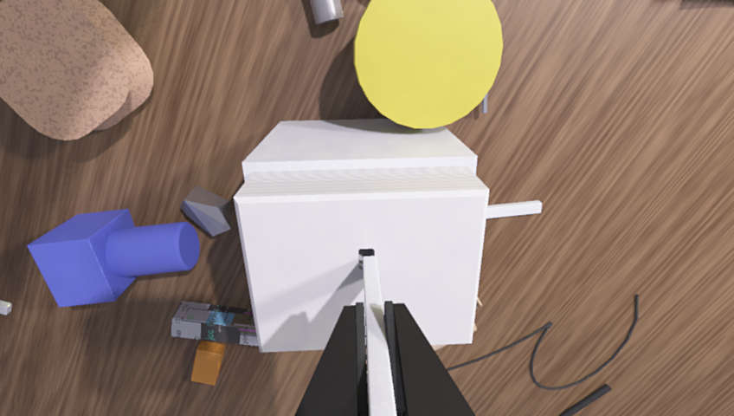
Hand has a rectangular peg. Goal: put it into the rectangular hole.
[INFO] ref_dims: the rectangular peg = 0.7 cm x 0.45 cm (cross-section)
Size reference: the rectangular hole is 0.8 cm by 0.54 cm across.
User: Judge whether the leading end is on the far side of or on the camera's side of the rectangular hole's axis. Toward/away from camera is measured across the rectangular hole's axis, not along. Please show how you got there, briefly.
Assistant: Leading end at (369, 265), rectangular hole at (366, 259)
Gap along the axis ≈ 0.8 mm
Pushed straight in, it lands at (369, 264)
Its miss has a component of 5.4 px away from the camera
Scale that way ≈ 2.59 px/mm
Offset = 5.4 / 2.59 = 2.1 mm
Answer: far side
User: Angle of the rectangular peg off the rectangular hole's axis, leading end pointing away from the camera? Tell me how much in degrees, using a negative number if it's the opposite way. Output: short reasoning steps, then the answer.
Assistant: If it were straight, the rectangular peg would be seen about 32° from end-on
It's seen about 24° from end-on
Its back end leans 32 - 24 = 8° towards the camera, so its leading end points away from the camera
Answer: +8
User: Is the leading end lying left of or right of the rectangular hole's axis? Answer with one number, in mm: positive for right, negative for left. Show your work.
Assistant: Leading end at (369, 265), rectangular hole at (366, 259)
Gap along the axis ≈ 0.8 mm
Pushed straight in, it lands at (369, 264)
Its miss has a component of 2.8 px right
Scale that way ≈ 3.0 px/mm
Offset = 2.8 / 3.0 = 0.9 mm
Answer: +0.9
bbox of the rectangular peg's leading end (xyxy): [364, 256, 375, 274]
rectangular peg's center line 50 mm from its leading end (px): (377, 364)
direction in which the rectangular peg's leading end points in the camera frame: [-0.03, -0.26, 0.96]
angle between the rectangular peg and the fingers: 23°
